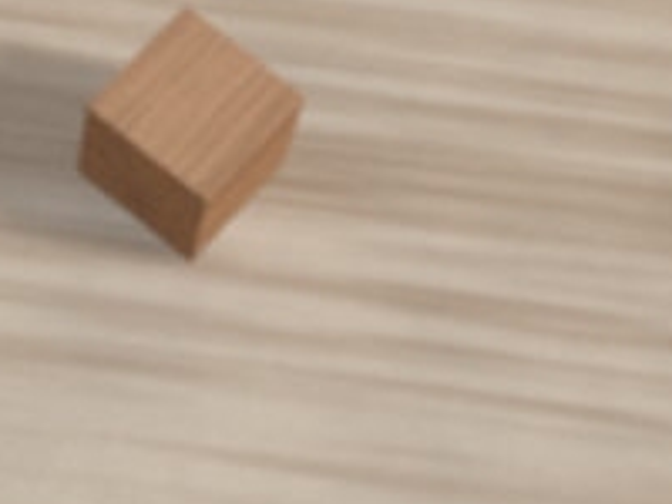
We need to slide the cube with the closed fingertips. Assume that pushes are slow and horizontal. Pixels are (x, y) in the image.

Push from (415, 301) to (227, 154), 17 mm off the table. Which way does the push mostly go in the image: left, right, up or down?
left

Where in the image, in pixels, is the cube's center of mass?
(188, 135)

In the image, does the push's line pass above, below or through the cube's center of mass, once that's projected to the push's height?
Through it

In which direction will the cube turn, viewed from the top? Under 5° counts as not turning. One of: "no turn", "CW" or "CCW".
no turn
